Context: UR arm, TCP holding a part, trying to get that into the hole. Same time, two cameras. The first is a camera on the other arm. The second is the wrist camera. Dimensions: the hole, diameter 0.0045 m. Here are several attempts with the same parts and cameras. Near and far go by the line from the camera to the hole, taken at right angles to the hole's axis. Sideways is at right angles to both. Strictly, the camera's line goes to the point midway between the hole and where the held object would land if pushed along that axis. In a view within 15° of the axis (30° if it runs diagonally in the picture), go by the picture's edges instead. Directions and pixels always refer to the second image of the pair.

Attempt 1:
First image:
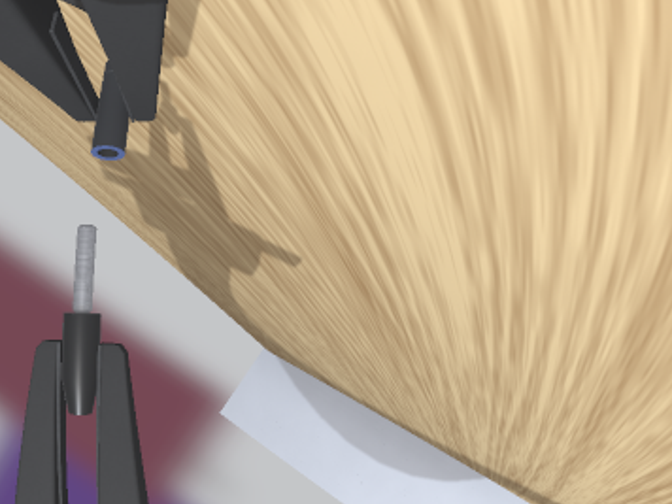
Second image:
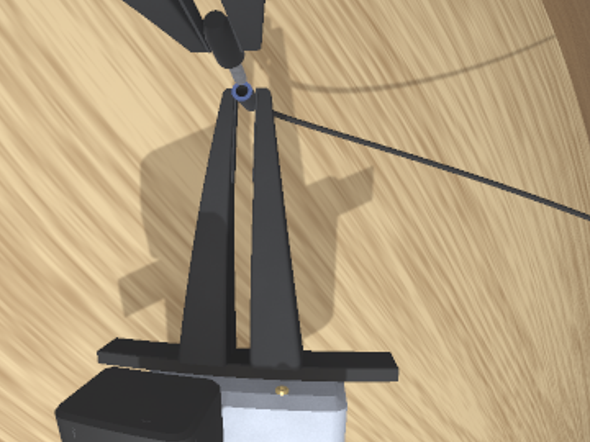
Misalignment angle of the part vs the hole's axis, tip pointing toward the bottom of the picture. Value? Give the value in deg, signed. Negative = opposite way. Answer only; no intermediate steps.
8

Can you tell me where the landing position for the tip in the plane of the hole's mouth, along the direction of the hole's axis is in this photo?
(248, 90)

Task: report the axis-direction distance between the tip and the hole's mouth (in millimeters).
16.3 mm

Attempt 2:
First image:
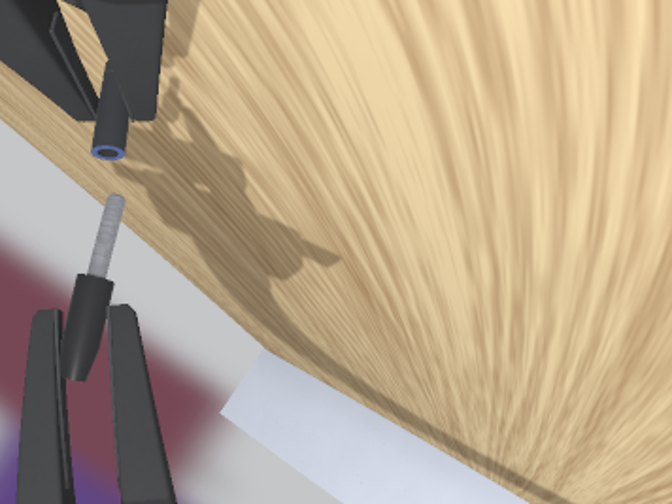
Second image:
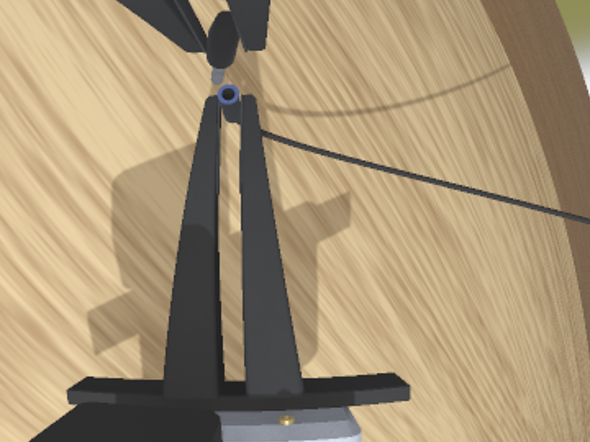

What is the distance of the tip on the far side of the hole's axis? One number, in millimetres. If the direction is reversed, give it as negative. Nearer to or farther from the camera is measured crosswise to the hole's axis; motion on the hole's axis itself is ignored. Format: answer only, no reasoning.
2.2

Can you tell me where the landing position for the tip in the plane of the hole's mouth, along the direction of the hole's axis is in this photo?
(220, 90)

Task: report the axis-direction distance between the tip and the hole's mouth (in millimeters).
9.4 mm

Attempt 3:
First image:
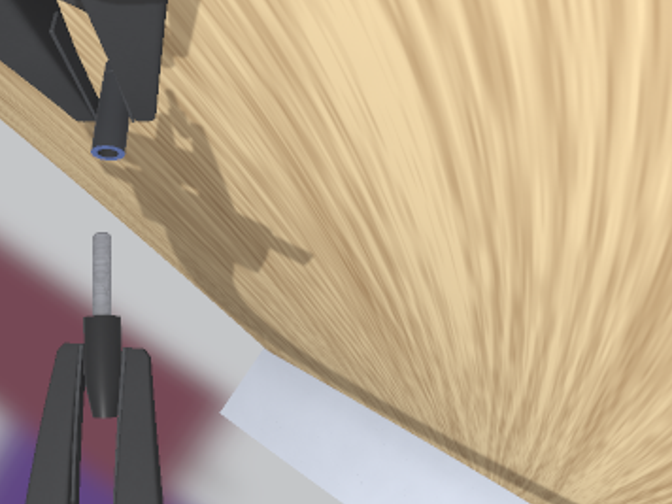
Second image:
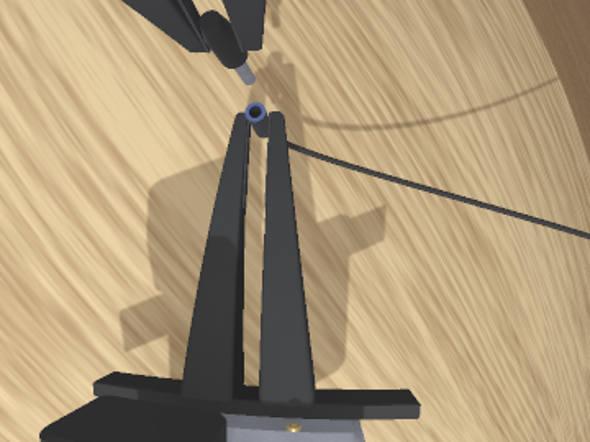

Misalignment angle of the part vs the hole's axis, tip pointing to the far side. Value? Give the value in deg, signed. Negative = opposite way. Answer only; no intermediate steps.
-2

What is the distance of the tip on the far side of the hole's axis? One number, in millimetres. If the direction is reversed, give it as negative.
4.5

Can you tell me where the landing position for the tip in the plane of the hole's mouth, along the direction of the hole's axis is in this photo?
(257, 98)

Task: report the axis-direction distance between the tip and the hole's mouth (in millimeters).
16.6 mm

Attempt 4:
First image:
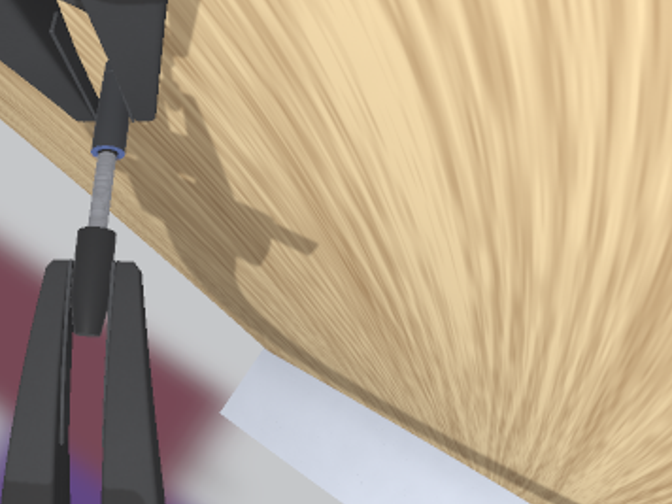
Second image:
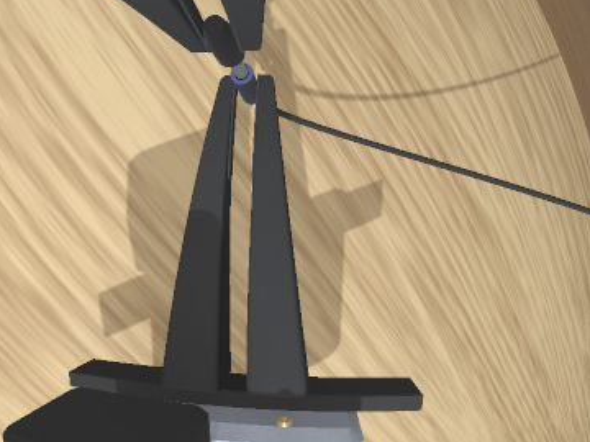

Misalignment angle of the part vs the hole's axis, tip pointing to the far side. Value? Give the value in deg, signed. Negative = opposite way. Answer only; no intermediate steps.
3

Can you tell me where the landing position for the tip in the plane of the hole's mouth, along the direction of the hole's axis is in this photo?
(242, 73)

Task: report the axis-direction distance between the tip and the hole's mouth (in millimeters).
0.2 mm

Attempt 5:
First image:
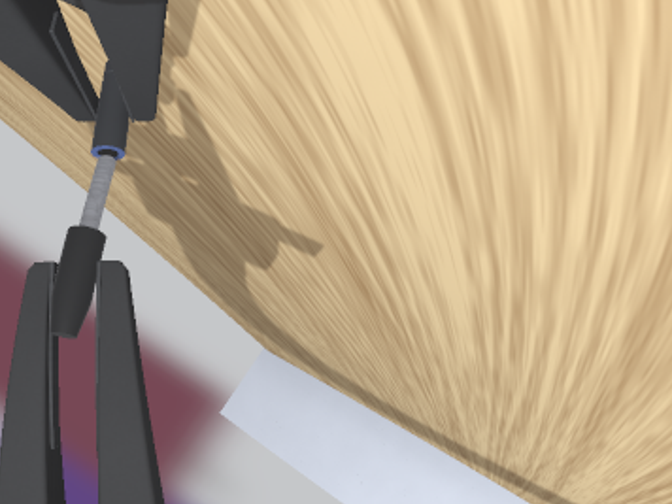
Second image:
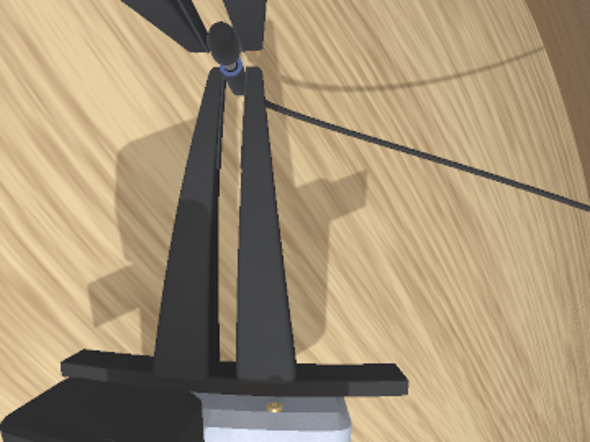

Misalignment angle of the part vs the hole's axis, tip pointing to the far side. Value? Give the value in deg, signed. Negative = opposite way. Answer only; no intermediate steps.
10

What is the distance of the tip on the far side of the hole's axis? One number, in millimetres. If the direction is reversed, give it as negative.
0.1

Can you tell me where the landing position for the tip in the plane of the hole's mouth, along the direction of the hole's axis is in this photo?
(230, 65)

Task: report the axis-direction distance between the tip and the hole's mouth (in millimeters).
1.3 mm
